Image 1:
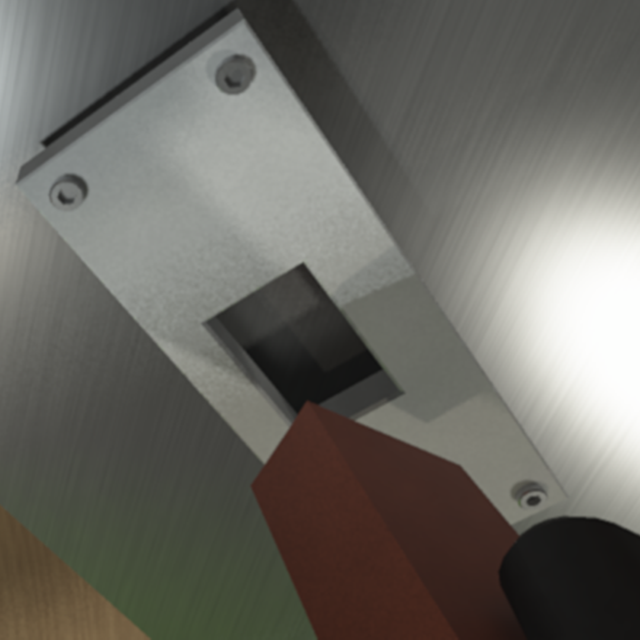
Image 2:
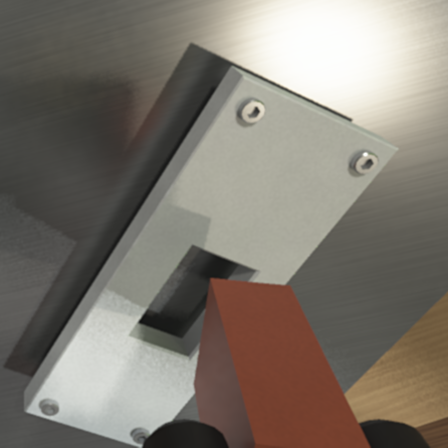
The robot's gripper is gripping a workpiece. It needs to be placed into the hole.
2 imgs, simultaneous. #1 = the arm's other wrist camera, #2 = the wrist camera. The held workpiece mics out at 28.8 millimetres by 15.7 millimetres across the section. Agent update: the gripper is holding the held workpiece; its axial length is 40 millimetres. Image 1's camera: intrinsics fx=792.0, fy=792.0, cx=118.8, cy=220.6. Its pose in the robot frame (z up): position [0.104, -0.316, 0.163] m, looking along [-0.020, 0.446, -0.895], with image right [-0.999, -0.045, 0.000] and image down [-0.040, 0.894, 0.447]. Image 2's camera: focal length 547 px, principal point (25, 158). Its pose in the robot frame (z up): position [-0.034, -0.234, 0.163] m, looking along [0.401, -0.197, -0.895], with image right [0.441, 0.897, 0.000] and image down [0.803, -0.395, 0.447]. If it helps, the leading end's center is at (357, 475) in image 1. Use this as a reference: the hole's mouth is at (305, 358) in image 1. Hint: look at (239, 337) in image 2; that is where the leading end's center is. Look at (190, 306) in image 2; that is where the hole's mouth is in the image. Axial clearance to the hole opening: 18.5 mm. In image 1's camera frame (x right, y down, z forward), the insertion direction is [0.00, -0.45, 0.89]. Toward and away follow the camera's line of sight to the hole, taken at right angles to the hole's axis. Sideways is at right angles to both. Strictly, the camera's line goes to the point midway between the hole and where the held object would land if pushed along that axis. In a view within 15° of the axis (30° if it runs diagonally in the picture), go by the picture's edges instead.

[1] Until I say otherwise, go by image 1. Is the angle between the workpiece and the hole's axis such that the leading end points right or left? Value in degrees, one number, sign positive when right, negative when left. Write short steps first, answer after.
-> Leading end at (357, 475)
20 mm back along its center line: (423, 578)
If it were straight, that would be at (399, 591)
The difference has a component of 26.5 px right
At about 8.14 px/mm, that's 26.5 / 8.14 = 3.3 mm
Its back end leans asin(3.3 / 20) = 9° that way, so its leading end points left
Answer: -9
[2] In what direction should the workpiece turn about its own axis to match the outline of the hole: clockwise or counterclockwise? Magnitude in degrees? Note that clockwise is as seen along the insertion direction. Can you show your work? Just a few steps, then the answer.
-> Across its leading end, its midline runs from (328, 515) to (386, 434)
Matched to the hole, that would run from (314, 505) to (401, 444)
So it's rolled about 24° counterclockwise
Answer: 24° clockwise
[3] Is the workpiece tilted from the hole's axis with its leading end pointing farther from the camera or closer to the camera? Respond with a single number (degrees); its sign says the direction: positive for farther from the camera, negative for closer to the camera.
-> 2
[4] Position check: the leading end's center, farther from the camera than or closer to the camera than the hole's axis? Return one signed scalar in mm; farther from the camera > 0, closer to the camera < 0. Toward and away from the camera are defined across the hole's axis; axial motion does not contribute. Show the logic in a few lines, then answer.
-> Image 1: leading end at (357, 475), hole at (305, 358)
Image 2: leading end at (239, 337), hole at (190, 306)
Let g be the gap along the axis, d the offset away from image 1's camera, and s the offset to the right in image 1
s ≈ 1.4 mm
In image 1 it looks 18.3 mm out along the axis: 0.62 g + 0.78 d - 0.01 s = 18.3
In image 2 it looks 9.1 mm out along the axis: 0.7 g - 0.32 d - 0.64 s = 9.1
Solving: g = 18.3 mm, d = 8.9 mm
Answer: 8.9
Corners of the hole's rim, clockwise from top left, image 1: (205, 323), (304, 263), (400, 392), (306, 443)
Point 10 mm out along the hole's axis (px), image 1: (319, 398)
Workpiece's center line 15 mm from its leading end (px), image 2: (255, 390)
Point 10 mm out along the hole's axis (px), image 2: (202, 335)
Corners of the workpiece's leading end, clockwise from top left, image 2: (210, 278), (290, 285), (265, 392), (193, 384)
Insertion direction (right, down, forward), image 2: [0.00, -0.45, 0.89]
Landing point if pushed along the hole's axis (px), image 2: (212, 282)
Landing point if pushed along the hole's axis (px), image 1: (327, 395)
